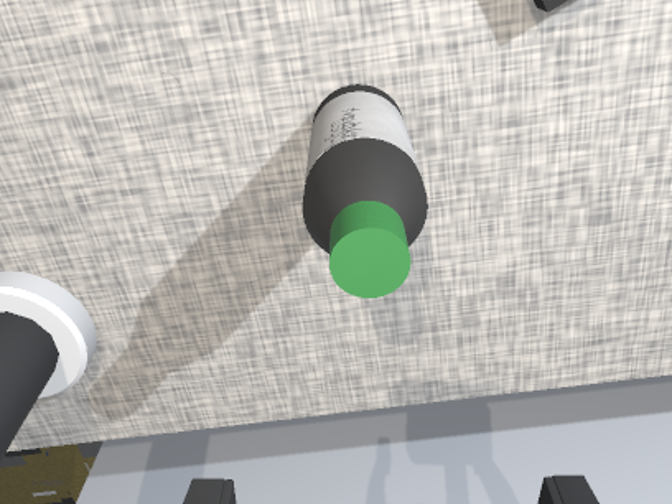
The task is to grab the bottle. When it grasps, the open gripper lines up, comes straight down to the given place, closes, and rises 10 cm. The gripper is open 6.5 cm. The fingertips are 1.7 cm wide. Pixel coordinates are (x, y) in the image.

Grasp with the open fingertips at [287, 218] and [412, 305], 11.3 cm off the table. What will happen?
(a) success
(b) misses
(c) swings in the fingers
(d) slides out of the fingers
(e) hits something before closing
d
